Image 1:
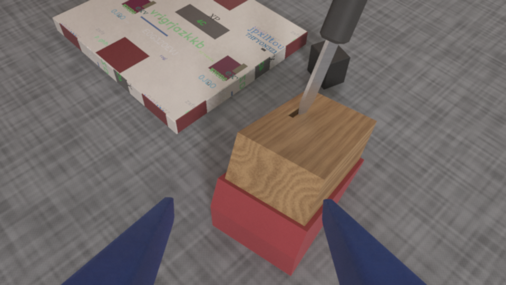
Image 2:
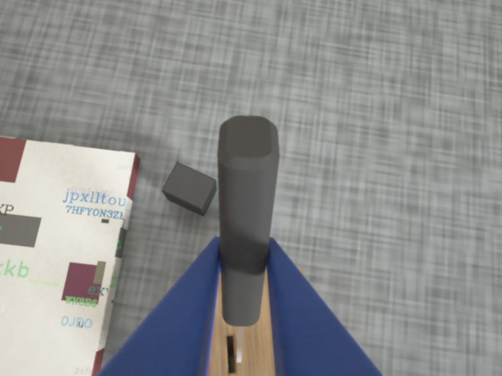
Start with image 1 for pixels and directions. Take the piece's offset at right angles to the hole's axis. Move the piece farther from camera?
Yes
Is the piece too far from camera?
No
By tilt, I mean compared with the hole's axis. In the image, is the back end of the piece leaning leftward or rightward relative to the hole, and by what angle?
Rightward, 3.2°
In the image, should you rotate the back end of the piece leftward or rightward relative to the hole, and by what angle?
Leftward, 3.2°
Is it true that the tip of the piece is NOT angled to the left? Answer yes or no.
no
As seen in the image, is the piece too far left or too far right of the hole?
Too far right
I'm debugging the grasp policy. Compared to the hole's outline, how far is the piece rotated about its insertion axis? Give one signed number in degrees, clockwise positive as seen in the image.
5.4°
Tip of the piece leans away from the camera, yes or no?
No
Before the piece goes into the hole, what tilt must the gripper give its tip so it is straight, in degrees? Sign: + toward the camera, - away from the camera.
-6.0°
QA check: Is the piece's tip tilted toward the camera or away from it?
The tip is tilted 6.0° toward the camera.
